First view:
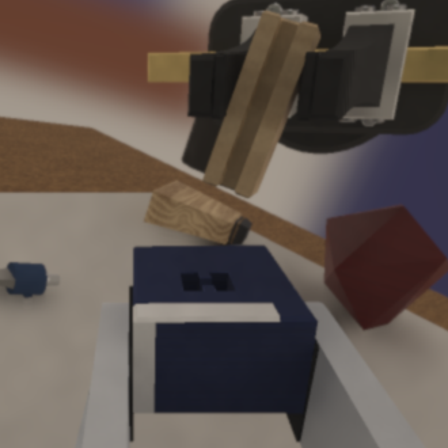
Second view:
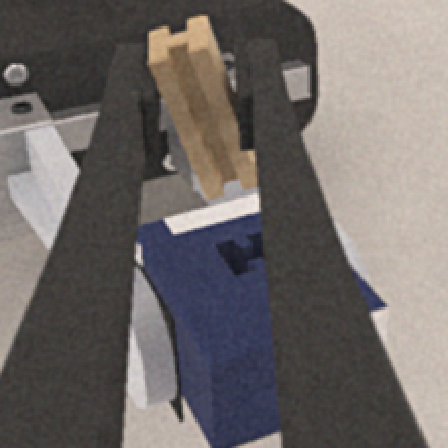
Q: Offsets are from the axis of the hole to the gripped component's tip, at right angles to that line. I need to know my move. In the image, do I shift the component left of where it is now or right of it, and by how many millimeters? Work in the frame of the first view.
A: Left of it, 2.8 mm

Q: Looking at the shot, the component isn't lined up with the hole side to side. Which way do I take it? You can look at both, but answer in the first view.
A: Left

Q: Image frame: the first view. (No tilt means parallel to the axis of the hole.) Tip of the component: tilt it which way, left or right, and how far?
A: 17.0° to the right

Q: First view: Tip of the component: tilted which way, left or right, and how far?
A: 17.0° to the left

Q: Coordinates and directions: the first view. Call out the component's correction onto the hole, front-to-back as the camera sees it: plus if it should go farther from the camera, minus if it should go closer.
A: -2.3 mm

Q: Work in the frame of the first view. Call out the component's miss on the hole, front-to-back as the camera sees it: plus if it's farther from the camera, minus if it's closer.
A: +2.3 mm
